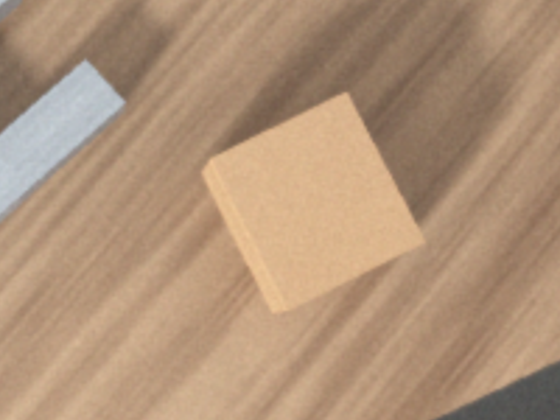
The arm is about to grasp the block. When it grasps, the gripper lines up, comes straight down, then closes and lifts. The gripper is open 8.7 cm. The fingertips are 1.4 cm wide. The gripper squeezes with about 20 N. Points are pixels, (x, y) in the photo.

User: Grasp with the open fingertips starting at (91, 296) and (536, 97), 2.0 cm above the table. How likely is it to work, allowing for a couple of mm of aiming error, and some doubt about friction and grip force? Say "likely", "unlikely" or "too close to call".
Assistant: too close to call
